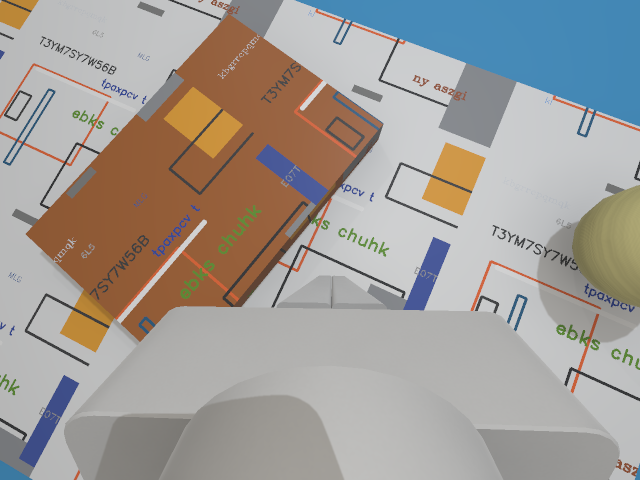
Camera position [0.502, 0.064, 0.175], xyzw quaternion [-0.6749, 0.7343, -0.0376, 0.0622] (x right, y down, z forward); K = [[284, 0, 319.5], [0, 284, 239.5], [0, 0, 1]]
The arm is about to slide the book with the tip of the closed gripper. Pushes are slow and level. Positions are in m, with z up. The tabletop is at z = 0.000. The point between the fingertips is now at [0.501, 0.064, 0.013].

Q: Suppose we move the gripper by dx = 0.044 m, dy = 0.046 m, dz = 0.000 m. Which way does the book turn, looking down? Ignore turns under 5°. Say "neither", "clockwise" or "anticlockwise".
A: neither
